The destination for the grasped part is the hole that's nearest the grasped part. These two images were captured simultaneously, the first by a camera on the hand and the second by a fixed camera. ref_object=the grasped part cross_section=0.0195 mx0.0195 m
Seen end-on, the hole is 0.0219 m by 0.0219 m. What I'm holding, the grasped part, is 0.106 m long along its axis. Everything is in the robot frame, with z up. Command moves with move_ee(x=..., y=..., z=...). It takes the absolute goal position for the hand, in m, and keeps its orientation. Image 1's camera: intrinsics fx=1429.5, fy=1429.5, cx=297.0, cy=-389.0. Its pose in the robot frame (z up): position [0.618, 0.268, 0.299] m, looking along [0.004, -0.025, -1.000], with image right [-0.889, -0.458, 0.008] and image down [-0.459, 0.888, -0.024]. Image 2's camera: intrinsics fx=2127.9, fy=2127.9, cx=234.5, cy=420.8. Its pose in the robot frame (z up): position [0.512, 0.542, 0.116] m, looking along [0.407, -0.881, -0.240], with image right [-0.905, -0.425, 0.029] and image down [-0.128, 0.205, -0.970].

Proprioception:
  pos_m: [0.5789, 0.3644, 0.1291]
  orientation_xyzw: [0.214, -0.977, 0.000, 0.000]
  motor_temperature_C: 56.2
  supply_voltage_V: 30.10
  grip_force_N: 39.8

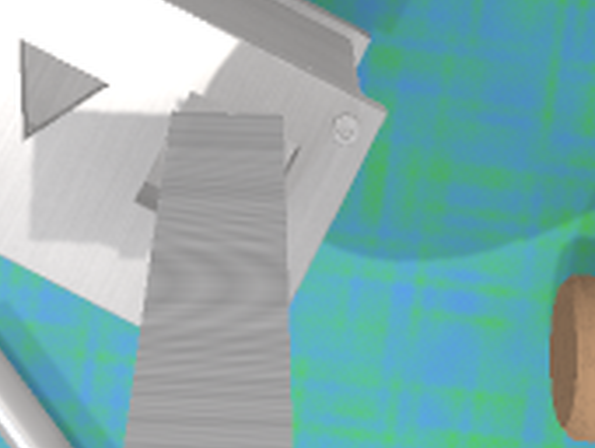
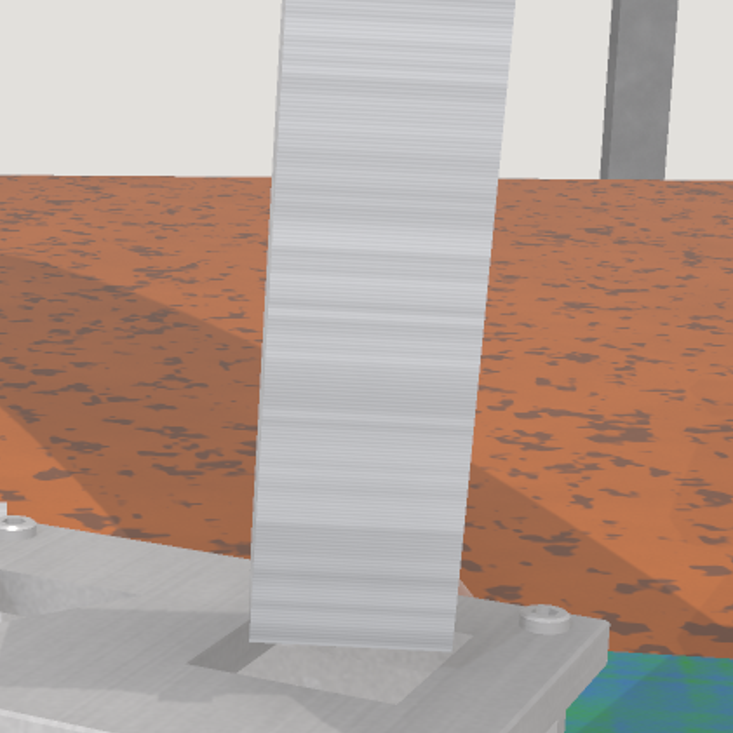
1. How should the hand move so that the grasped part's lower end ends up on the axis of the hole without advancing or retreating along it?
move_ee(x=0.5789, y=0.3676, z=0.1291)
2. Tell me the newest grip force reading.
39.8 N
